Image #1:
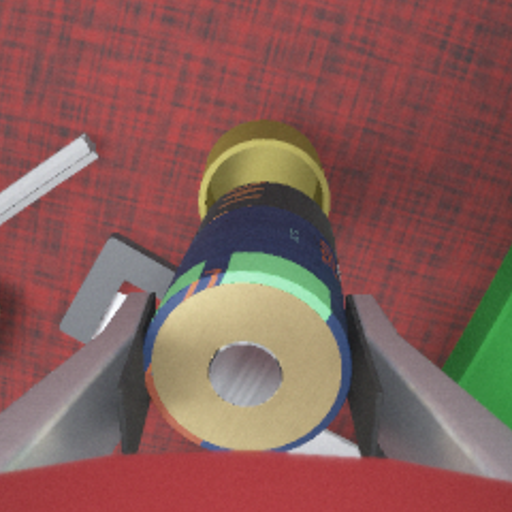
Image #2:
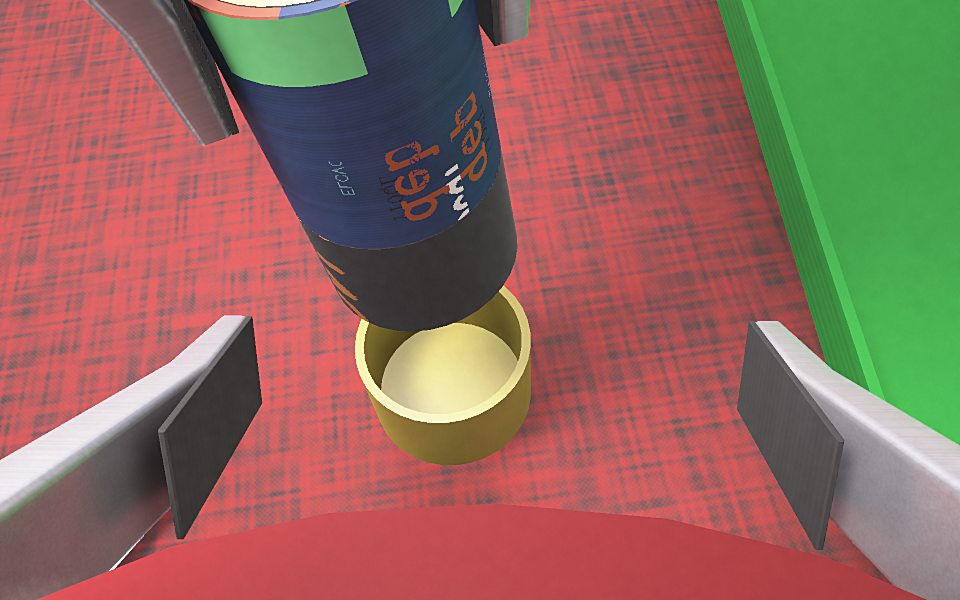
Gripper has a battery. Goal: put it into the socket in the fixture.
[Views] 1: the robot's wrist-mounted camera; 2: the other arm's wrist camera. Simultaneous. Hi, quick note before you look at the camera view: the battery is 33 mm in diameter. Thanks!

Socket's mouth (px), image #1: (264, 203)
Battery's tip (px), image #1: (265, 249)
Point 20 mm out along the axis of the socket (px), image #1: (265, 229)
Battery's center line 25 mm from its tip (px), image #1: (259, 287)
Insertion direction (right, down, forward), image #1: [0.03, -0.43, 0.90]
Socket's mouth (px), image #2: (442, 340)
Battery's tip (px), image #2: (424, 252)
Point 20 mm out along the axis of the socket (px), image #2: (432, 290)
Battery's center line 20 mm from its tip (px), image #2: (396, 174)
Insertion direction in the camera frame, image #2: [0.06, 0.51, 0.86]
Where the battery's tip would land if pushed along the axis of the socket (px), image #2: (442, 340)
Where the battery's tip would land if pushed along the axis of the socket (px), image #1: (264, 203)
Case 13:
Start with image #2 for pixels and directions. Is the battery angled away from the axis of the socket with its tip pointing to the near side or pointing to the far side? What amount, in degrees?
Near side, 4°
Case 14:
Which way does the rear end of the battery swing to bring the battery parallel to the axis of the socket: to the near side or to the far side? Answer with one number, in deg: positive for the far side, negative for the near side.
-4
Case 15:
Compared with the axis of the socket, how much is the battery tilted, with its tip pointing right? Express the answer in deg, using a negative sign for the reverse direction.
5
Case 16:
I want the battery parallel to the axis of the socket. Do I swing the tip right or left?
Left
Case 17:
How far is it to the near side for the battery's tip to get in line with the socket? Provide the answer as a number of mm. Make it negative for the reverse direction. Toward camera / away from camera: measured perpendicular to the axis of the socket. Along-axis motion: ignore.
-0.1
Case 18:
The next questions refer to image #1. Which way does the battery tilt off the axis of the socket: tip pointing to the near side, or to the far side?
Far side
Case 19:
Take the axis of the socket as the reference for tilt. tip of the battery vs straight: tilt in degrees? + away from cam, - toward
+5°
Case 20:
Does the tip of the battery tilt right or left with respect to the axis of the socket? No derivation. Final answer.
Right
